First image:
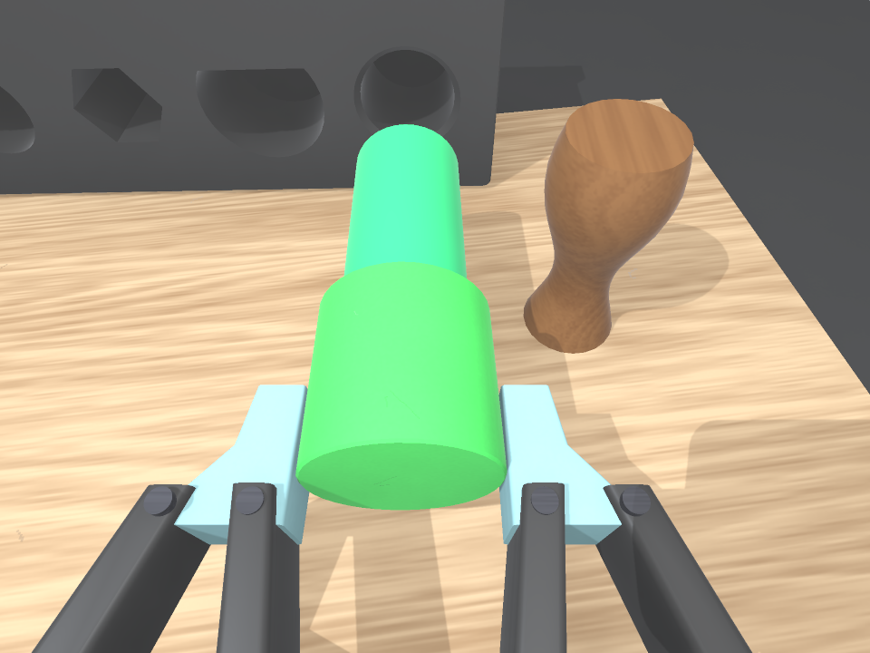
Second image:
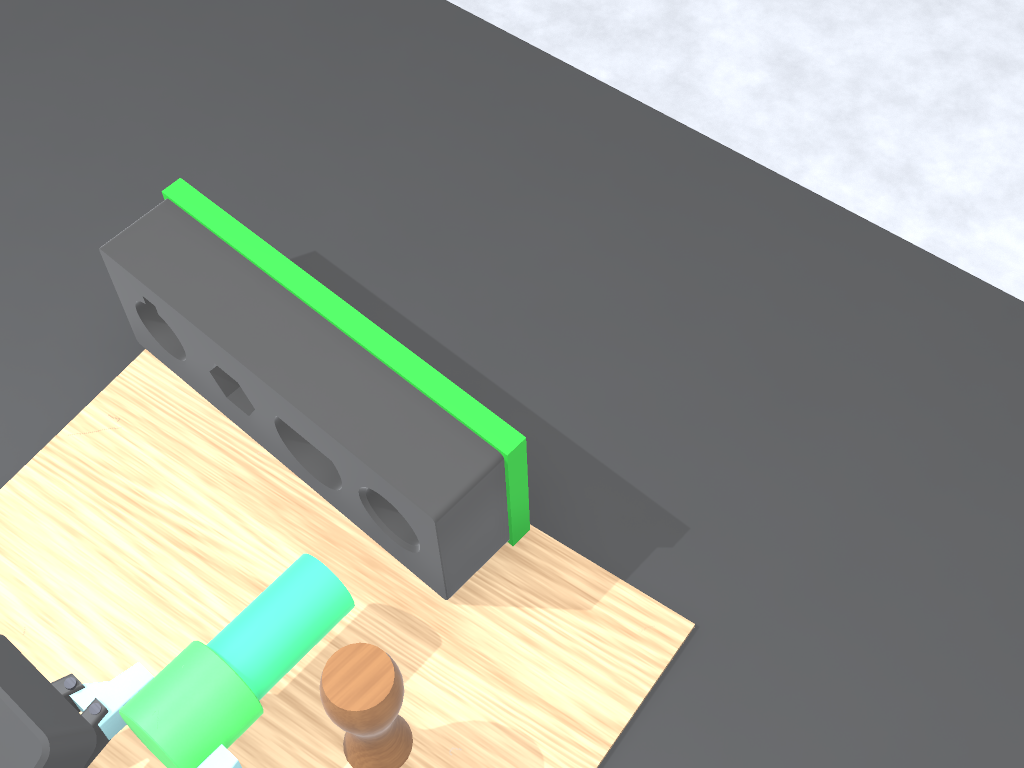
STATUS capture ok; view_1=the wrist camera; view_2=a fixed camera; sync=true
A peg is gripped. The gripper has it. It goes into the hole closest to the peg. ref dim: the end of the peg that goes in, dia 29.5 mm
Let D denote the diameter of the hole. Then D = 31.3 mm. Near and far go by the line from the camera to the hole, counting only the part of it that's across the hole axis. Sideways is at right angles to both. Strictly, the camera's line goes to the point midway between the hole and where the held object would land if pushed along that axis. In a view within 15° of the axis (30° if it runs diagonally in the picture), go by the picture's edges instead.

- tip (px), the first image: (407, 170)
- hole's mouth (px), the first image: (407, 101)
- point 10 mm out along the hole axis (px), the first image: (406, 118)
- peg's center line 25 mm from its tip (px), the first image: (406, 231)
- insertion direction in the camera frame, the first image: [0.00, -0.82, 0.57]
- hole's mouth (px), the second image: (389, 520)
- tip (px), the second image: (328, 580)
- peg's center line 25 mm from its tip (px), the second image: (282, 624)
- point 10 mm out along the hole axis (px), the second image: (371, 536)
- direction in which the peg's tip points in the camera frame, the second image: [0.66, -0.63, 0.42]
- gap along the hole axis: 35.4 mm
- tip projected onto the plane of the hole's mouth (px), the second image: (391, 522)
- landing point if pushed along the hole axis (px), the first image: (411, 102)
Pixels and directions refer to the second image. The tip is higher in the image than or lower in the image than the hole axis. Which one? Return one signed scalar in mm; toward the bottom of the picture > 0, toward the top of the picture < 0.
+1.3
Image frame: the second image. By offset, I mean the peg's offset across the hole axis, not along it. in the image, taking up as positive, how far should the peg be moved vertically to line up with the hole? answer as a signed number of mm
+1.3 mm
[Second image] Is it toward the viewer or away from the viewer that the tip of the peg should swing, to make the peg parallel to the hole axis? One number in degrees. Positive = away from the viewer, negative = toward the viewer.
-1
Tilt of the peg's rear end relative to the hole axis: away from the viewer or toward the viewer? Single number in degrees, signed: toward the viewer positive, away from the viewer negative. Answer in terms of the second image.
+1
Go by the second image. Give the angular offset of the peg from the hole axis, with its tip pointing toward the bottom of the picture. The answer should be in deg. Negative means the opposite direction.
-1
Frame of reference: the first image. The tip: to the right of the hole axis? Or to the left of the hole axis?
right
